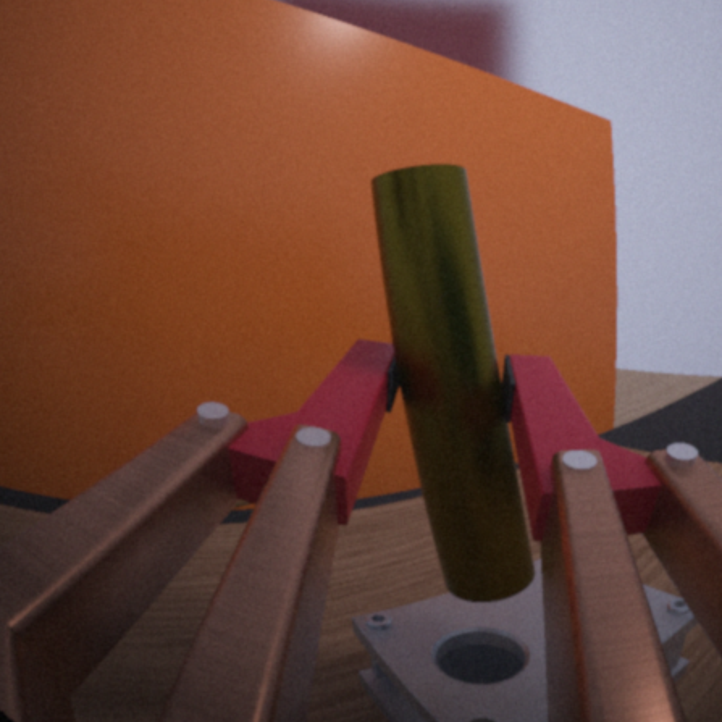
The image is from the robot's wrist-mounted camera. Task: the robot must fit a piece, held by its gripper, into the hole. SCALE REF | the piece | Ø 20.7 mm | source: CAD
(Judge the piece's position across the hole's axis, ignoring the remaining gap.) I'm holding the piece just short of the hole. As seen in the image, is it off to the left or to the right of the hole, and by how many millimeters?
To the right, 1.6 mm

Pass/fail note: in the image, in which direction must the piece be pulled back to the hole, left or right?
Left

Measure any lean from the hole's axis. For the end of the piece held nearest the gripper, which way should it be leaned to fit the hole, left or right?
right

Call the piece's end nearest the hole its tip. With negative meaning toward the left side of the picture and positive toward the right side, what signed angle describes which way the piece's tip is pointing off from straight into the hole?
+10°

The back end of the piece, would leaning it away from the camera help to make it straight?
Yes

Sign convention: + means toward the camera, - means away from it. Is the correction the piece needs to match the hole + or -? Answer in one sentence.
The correction is +.
